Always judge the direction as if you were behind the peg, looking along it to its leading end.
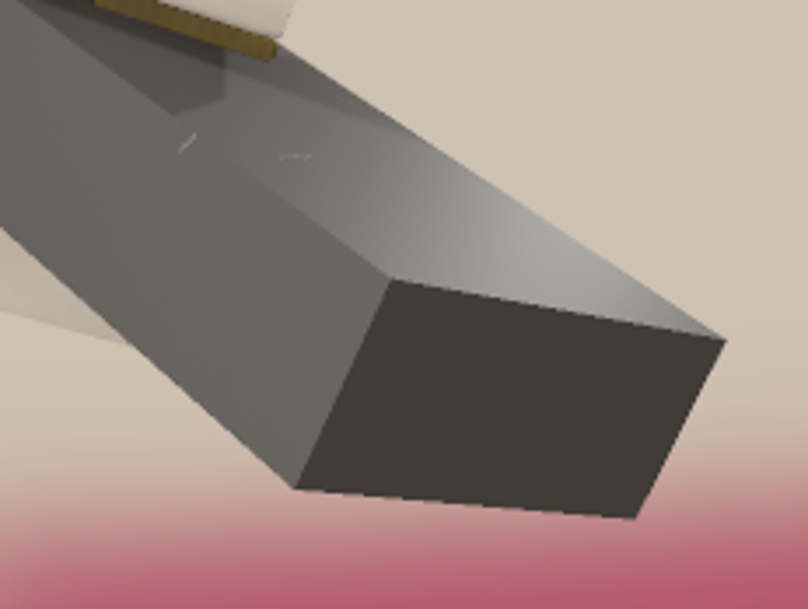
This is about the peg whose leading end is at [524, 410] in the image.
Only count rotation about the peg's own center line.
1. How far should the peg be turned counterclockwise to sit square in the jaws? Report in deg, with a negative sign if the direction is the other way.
1
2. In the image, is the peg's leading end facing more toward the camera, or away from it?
Toward
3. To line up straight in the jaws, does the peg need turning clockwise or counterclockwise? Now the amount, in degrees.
1 degree counterclockwise
